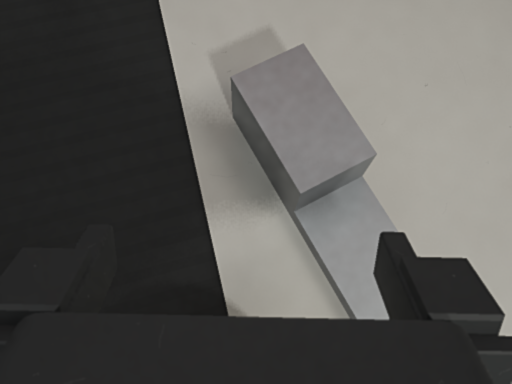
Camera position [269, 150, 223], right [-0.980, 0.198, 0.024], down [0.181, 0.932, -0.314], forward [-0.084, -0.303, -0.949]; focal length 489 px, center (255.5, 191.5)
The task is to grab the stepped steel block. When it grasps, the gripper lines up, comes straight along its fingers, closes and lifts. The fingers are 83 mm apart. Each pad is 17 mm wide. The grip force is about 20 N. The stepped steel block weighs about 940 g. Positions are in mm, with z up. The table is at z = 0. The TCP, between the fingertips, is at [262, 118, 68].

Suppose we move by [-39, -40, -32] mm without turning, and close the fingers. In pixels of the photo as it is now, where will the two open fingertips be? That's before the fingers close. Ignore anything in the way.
[219, 150] and [418, 155]

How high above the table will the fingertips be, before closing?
36 mm

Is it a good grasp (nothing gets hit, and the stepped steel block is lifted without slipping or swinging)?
No
